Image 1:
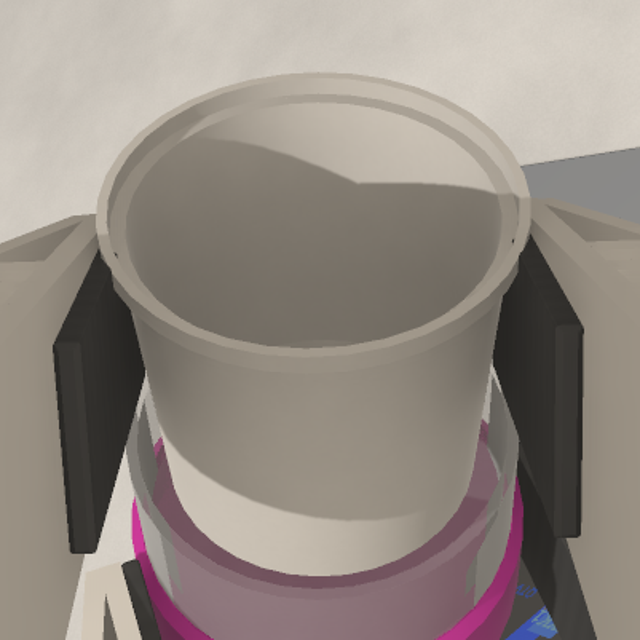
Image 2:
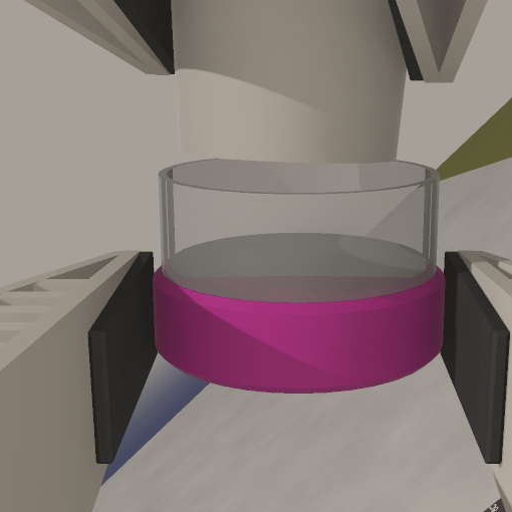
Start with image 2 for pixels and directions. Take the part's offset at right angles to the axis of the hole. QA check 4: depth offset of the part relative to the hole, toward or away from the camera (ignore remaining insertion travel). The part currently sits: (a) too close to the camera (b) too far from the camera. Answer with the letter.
a
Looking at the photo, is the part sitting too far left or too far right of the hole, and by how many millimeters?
Too far left, 1.7 mm
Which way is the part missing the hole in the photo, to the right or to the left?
It's missing it to the left.
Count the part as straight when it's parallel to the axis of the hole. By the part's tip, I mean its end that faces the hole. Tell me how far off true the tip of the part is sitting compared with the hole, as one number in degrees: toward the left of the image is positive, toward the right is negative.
2°
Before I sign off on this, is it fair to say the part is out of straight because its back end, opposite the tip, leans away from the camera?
Yes
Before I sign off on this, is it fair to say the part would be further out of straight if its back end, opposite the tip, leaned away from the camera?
Yes
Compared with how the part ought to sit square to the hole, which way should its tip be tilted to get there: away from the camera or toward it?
Away from the camera
